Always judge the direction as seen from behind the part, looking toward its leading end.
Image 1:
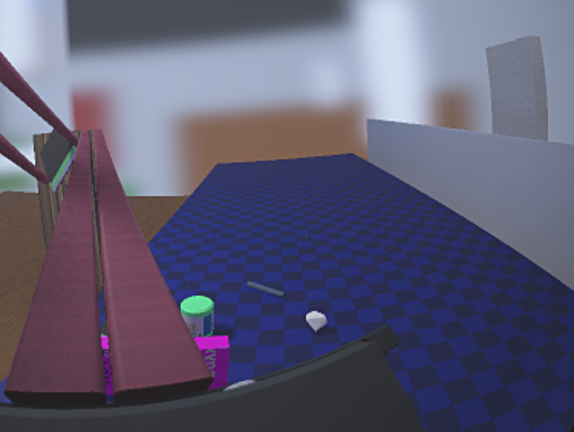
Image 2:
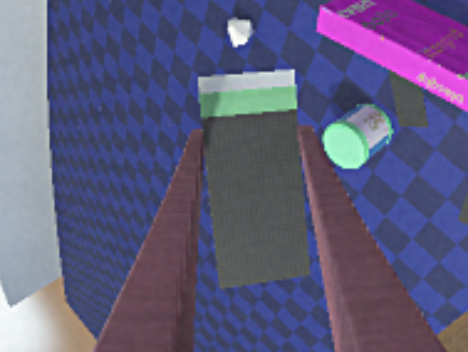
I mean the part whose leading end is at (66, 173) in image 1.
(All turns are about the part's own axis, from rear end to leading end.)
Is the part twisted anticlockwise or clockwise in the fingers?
Clockwise

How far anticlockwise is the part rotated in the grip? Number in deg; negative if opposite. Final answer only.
-10
